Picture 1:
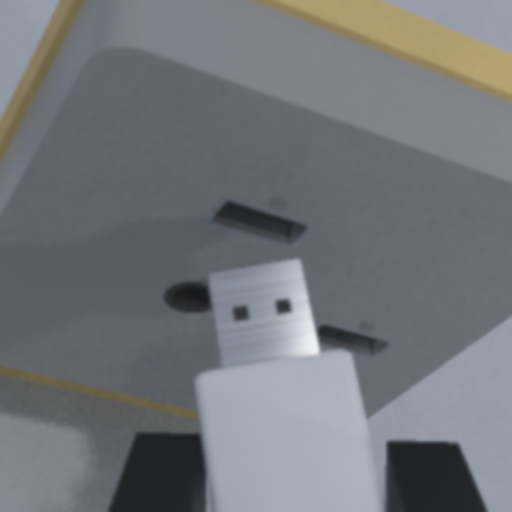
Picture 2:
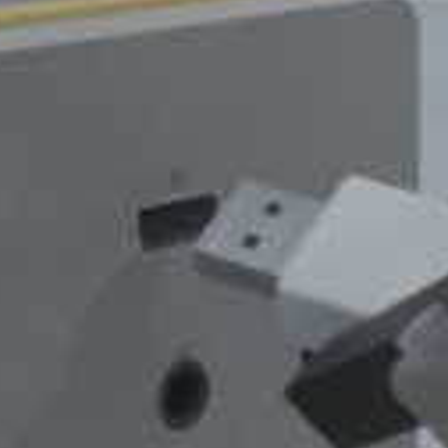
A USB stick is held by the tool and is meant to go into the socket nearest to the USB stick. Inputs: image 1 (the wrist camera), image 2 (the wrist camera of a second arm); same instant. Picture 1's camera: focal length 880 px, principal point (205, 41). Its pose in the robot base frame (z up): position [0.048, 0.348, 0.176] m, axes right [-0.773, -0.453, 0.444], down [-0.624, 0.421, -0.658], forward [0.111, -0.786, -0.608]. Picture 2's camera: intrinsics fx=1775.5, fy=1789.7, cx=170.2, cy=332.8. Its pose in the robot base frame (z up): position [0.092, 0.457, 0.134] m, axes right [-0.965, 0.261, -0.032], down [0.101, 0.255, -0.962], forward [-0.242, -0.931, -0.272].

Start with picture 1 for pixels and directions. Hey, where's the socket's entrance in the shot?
(259, 223)
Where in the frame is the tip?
(253, 268)
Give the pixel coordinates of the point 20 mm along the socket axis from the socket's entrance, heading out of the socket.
(265, 362)
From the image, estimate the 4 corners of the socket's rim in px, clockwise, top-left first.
(226, 199), (310, 225), (290, 245), (209, 220)
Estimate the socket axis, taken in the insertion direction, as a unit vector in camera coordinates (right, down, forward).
[0.01, -0.68, 0.74]
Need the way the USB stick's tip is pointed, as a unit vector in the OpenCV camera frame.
[-0.15, -0.86, 0.48]
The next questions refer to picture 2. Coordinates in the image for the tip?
(218, 225)
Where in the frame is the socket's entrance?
(178, 222)
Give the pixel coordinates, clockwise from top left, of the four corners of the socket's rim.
(138, 209), (215, 191), (216, 235), (139, 255)
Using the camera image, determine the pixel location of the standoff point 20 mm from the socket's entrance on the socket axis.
(308, 246)
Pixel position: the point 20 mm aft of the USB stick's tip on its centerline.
(381, 276)
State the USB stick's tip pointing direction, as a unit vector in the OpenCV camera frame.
[-0.87, -0.30, 0.40]
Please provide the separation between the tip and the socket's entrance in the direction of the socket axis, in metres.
0.0083 m
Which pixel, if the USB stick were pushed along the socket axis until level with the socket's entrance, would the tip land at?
(166, 215)
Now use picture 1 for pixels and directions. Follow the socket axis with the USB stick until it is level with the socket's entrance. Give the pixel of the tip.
(251, 215)
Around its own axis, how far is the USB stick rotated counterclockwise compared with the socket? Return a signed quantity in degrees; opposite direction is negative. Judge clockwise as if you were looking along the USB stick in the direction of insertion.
30
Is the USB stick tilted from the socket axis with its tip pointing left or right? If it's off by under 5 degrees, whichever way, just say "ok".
Left
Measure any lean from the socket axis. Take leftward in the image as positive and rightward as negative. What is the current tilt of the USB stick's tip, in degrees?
8°
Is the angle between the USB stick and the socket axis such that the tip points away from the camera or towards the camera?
Towards
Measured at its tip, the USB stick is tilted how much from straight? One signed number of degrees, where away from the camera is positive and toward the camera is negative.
-19°
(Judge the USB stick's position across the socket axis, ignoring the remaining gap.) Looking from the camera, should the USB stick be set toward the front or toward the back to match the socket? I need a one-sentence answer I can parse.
It should be set toward the back.
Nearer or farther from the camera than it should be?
nearer
